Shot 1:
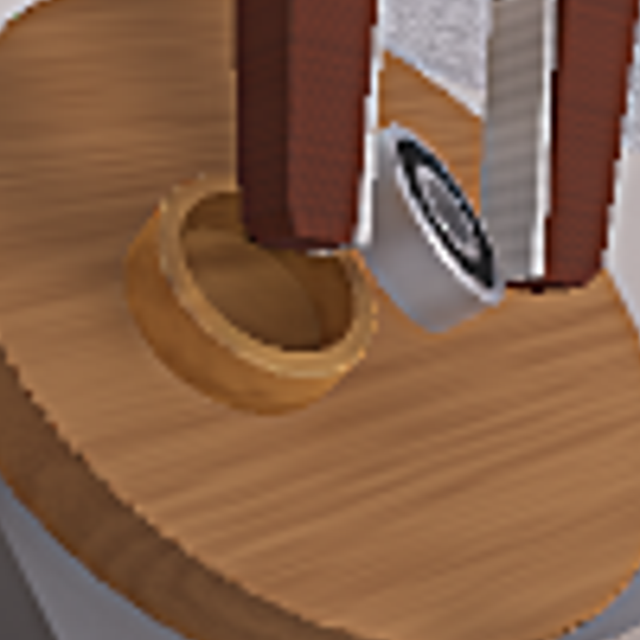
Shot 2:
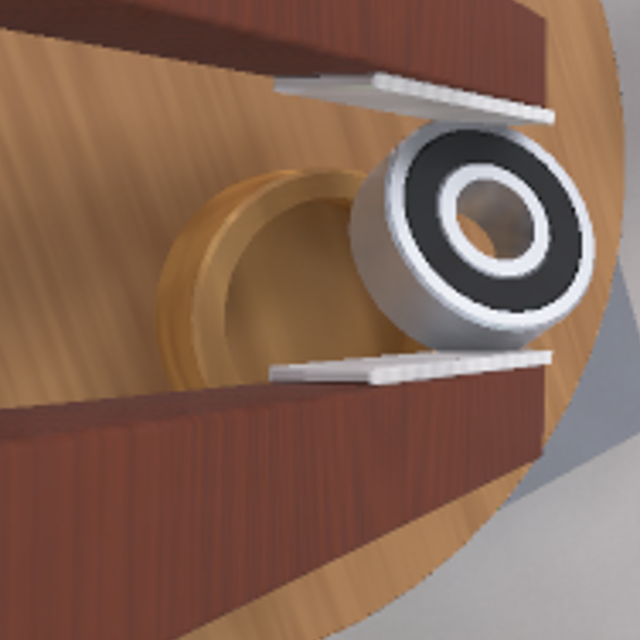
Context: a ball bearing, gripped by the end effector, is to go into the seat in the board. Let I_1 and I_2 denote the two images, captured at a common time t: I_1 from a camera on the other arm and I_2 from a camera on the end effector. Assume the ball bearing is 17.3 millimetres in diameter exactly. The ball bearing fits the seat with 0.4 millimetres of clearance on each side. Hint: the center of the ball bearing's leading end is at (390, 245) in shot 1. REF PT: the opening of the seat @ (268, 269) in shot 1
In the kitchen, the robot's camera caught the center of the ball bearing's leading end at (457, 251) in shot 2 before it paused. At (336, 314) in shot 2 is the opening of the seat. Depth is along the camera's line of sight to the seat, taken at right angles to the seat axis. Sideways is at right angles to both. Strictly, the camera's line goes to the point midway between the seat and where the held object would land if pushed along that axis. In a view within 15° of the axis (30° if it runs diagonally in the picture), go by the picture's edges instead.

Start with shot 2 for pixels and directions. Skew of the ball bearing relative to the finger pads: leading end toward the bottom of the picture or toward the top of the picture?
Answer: down

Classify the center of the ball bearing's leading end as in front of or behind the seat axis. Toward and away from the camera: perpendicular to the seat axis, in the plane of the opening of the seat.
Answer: behind

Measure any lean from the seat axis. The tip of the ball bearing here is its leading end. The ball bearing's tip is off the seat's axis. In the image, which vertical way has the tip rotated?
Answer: Down

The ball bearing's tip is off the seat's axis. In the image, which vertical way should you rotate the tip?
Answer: Up
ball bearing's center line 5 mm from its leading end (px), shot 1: (441, 215)
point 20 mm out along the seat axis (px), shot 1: (396, 124)
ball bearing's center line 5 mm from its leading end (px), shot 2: (491, 223)
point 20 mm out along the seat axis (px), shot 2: (482, 320)
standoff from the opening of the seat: 10.3 mm
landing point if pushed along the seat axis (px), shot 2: (385, 252)
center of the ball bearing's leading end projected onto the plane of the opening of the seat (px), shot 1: (324, 314)

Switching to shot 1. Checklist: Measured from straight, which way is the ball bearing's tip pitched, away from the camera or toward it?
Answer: The tip is pitched 18° toward the camera.

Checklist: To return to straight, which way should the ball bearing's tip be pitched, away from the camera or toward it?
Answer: The tip should be pitched 18° away from the camera.
